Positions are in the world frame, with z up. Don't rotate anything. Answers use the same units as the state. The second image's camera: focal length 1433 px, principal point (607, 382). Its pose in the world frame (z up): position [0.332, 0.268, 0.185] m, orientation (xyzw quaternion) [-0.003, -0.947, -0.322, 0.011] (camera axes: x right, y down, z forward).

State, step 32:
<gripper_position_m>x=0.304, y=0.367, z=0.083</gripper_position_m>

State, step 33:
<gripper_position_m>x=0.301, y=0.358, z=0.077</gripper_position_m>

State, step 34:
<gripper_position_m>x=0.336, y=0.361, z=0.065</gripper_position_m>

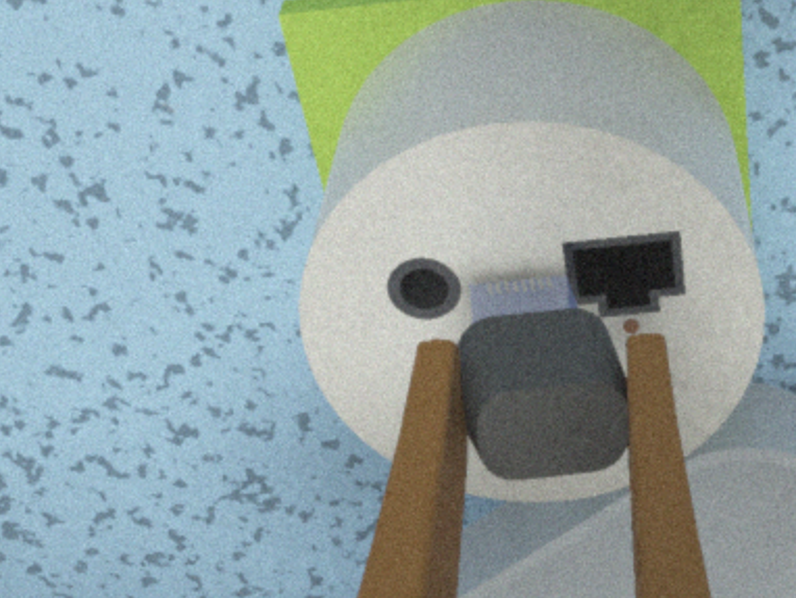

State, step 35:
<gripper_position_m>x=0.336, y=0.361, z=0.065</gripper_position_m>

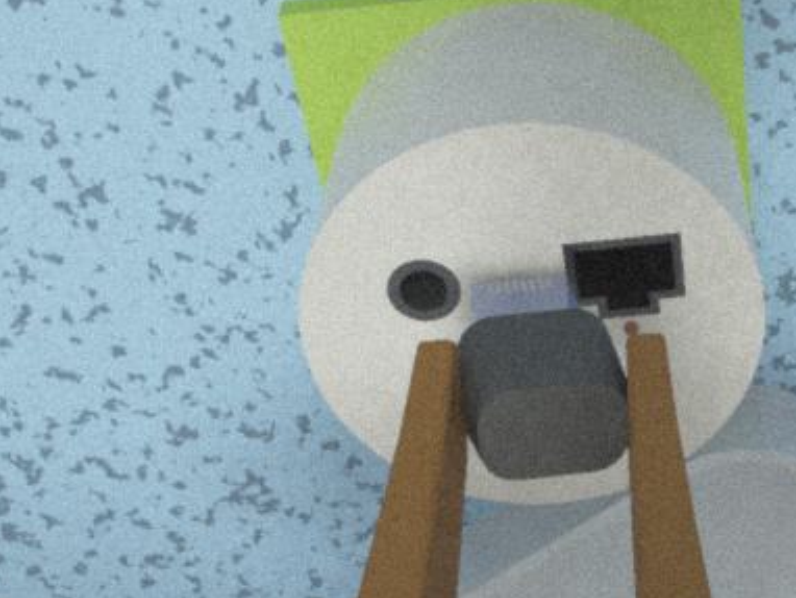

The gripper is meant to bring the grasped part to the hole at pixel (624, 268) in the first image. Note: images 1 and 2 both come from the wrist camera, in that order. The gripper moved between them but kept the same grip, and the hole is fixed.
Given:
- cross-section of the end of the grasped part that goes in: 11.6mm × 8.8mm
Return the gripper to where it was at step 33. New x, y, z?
x=0.301, y=0.358, z=0.077
